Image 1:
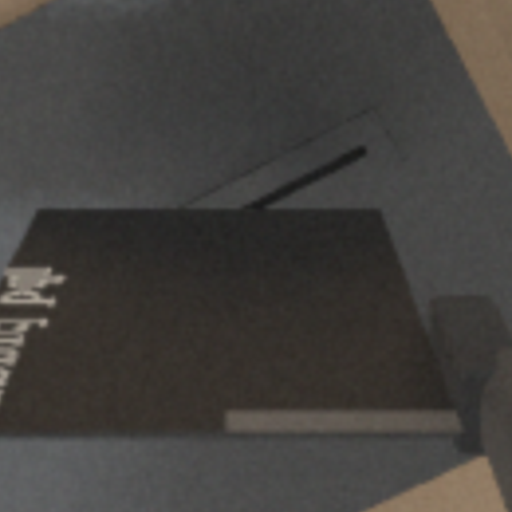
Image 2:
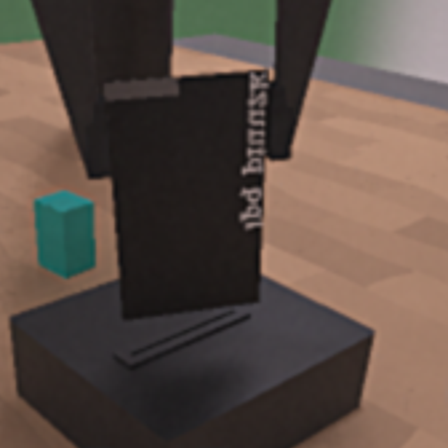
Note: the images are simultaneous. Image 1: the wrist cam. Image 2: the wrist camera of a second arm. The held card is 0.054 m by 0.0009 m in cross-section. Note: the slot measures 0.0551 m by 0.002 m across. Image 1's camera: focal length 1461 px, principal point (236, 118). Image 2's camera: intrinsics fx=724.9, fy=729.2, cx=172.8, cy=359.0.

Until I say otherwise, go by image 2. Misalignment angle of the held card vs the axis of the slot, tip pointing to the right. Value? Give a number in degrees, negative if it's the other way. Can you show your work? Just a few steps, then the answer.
Tip at (191, 311)
50 mm back along its center line: (189, 185)
If it were straight, that would be at (197, 184)
The difference has a component of 8.3 px to the left
At about 2.89 px/mm, that's 8.3 / 2.89 = 2.9 mm
Its back end leans asin(2.9 / 50) = 3° that way, so its tip points to the right
=> 3
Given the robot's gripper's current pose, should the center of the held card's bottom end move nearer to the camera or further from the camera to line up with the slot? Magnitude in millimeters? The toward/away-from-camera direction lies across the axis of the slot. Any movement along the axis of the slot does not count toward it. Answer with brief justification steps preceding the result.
Image 2: tip at (191, 311), slot at (185, 331)
Image 1: tip at (209, 210), slot at (219, 225)
Let g be the gap along the axis, d the offset away from image 2's camera, and s the offset to the right in image 2
s ≈ 2.1 mm
In image 2 it looks 7.8 mm out along the axis: 0.86 g + 0.51 d = 7.8
In image 1 it looks -1.8 mm out along the axis: 0.28 g + 0.96 d = -1.8
Solving: g = 12.3 mm, d = -5.5 mm
=> Further, 5.5 mm
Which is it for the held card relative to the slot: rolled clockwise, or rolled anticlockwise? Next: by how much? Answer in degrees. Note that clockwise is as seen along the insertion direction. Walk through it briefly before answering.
Across its tip, its midline runs from (126, 320) to (256, 303)
Matched to the slot, that would run from (139, 336) to (239, 289)
So it's rolled about 29° clockwise
=> Clockwise, 29 deg
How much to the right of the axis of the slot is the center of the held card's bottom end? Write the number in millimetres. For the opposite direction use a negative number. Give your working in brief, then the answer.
Tip at (191, 311), slot at (185, 331)
Gap along the axis ≈ 12.3 mm
Pushed straight in, it lands at (190, 339)
Its miss has a component of 5.3 px to the right
Scale that way ≈ 2.52 px/mm
Offset = 5.3 / 2.52 = 2.1 mm
=> 2.1
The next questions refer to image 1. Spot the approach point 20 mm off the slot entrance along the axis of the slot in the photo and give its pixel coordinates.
(209, 260)
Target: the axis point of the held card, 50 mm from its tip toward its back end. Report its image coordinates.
(201, 316)
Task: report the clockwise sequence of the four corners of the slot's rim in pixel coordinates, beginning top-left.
(76, 292), (360, 145), (366, 155), (82, 302)
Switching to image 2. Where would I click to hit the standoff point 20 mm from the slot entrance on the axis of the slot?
(187, 286)
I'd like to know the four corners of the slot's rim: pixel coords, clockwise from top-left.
(130, 353), (232, 310), (235, 312), (133, 355)
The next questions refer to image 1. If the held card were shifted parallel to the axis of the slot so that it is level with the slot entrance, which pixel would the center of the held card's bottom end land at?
(214, 191)
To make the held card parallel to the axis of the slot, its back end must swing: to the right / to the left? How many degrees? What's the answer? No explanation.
Left, 3 deg
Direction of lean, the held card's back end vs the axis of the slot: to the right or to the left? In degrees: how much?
Right, 3 deg
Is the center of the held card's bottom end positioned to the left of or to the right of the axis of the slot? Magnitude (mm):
Left, 2.2 mm
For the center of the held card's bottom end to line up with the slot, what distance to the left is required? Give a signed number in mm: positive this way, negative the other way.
-2.2
